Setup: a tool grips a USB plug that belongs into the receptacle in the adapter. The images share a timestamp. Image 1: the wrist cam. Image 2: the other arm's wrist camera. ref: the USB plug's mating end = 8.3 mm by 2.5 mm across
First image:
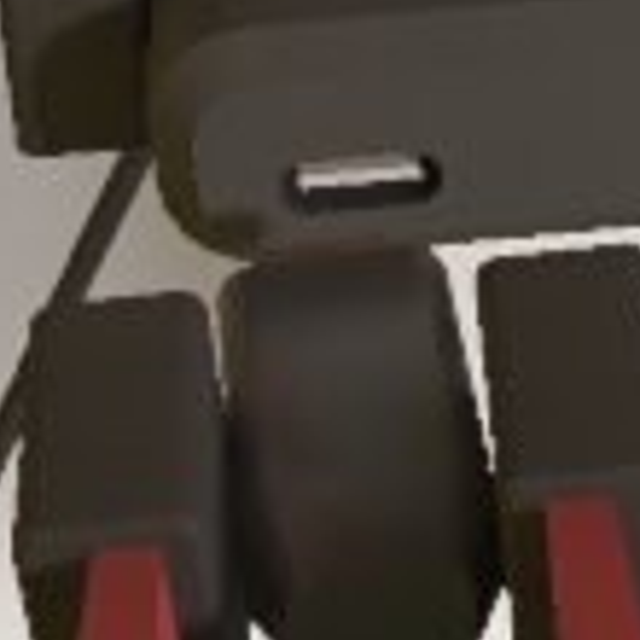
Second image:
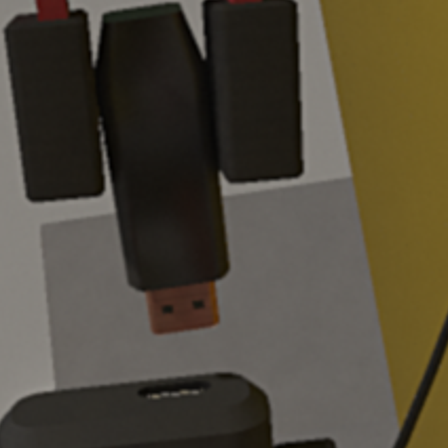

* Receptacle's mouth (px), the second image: (174, 388)
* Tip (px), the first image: (327, 260)
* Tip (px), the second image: (185, 327)
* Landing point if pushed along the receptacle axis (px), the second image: (191, 386)
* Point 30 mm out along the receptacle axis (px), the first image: (393, 497)

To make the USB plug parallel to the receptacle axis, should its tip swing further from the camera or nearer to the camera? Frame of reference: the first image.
Nearer

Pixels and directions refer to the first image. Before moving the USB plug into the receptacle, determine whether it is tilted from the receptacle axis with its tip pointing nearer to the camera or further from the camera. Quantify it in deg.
5° further
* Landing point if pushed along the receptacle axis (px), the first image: (321, 188)
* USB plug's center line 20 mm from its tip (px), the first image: (355, 443)
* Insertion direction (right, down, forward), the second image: [0.10, 0.87, 0.47]

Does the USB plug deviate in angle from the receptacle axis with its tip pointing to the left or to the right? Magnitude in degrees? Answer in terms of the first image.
2° left

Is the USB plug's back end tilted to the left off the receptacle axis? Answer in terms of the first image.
No
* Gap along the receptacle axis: 7.7 mm
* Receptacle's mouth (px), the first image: (361, 183)
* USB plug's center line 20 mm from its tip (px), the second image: (162, 164)
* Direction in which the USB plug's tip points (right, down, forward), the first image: [-0.11, -0.44, 0.89]
